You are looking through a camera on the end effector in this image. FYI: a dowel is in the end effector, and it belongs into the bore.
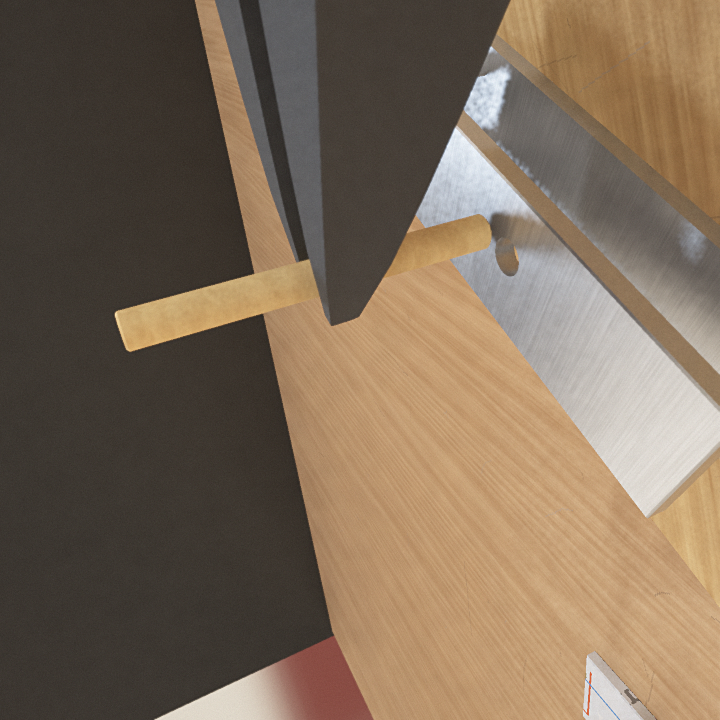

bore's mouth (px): (506, 257)
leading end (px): (482, 231)
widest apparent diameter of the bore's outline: 40 px
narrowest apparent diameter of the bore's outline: 22 px
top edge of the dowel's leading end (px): (478, 215)
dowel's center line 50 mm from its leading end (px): (254, 294)
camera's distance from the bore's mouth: 13.8 cm
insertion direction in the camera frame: [0.91, -0.30, 0.29]
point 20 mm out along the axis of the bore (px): (422, 283)
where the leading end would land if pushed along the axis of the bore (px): (492, 228)
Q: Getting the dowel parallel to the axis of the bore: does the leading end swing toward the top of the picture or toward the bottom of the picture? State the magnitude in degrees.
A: 0°
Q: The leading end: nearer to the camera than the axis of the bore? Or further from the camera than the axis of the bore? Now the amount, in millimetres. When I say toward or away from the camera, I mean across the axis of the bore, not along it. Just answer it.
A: further, 2.6 mm
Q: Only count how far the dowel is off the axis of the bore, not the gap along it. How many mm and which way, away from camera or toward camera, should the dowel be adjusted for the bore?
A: 2.6 mm toward the camera.
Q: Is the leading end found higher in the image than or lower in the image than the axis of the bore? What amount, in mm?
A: higher, 6.6 mm
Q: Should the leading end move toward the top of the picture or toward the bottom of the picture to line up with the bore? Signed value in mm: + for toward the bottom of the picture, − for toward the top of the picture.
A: +6.6
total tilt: 1°
